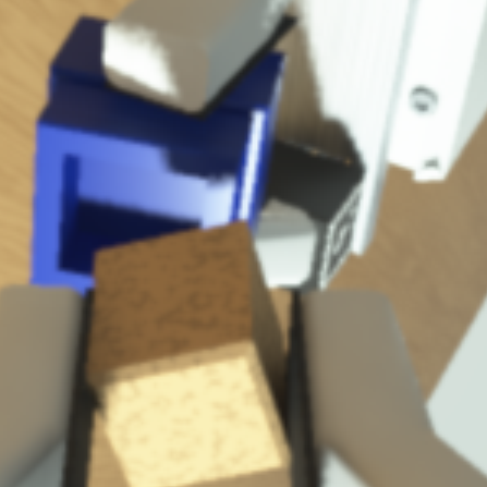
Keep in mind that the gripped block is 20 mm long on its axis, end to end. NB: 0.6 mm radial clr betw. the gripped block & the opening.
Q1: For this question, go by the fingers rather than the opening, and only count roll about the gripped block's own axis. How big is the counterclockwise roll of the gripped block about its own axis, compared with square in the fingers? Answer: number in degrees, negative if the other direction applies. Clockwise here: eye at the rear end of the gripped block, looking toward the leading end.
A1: 16

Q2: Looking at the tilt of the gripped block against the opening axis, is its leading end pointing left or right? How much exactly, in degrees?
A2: Left, 10°

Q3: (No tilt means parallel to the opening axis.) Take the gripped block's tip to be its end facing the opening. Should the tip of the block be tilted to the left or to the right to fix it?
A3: The tip should be tilted to the right.

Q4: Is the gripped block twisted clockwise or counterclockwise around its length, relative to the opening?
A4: Counterclockwise

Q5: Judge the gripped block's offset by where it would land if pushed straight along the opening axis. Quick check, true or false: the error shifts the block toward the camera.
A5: True

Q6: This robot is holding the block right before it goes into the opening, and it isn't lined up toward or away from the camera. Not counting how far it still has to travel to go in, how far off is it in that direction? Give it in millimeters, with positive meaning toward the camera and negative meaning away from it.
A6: +7.3 mm

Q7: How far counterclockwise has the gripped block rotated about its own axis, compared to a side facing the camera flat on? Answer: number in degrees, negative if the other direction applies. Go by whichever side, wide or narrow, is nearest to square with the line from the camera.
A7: 16

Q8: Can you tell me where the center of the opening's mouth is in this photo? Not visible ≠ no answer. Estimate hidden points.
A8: (129, 227)

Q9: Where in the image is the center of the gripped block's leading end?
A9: (192, 289)

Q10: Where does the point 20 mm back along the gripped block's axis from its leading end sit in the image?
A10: (190, 424)

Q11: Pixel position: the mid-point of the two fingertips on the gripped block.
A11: (191, 339)

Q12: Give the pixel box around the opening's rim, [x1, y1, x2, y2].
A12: [57, 152, 207, 297]

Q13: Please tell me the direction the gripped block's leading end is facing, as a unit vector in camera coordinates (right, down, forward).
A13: [0.00, -0.59, 0.81]

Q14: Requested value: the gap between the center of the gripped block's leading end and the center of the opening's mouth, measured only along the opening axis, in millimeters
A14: 16.3 mm

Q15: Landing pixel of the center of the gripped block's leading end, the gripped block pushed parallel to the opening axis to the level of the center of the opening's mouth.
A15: (219, 204)

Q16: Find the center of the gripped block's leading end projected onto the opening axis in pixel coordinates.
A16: (94, 311)
